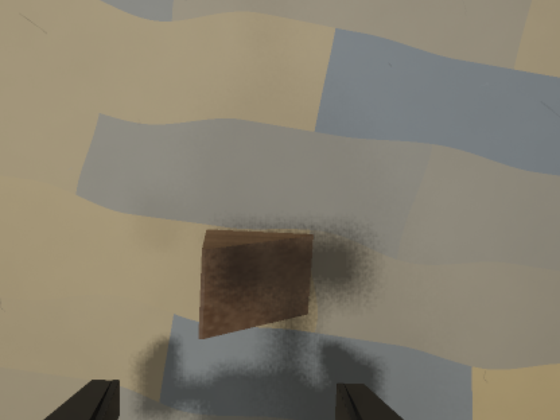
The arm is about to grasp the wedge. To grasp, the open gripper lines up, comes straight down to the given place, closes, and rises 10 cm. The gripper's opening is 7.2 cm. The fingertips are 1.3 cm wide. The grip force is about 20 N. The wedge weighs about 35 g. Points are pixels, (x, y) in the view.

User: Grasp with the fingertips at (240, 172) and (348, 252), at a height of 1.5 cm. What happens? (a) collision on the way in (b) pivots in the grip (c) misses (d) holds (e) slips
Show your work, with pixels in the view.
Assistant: Way in: clear.
Between the pads: nothing. They close 0.9 cm to the side of it.
Answer: c
